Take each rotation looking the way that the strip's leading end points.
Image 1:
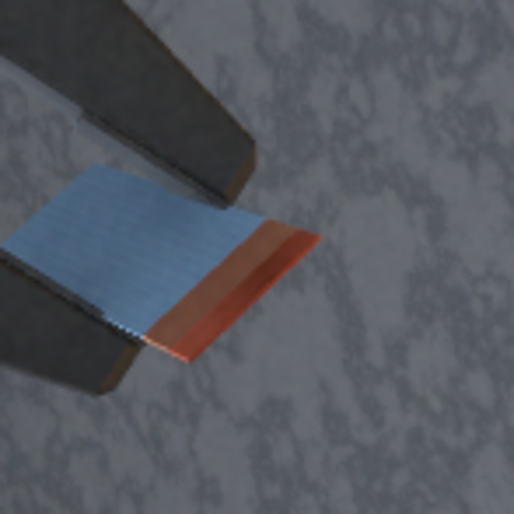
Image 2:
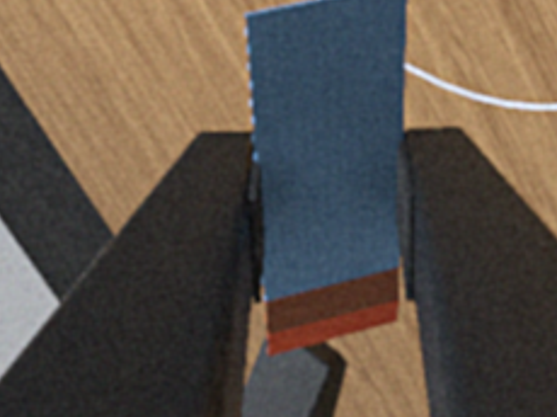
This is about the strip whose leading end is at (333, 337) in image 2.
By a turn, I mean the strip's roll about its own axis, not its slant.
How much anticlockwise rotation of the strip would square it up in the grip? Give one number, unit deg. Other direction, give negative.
-16
